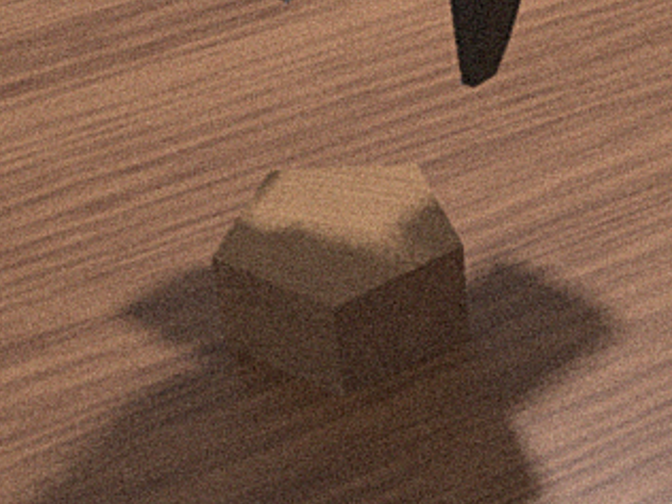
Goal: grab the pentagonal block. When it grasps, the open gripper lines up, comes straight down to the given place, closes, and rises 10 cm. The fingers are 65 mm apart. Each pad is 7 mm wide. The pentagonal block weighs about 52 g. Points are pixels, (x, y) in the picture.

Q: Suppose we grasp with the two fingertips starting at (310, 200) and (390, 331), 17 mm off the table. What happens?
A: It's held firmly, and lifts cleanly.
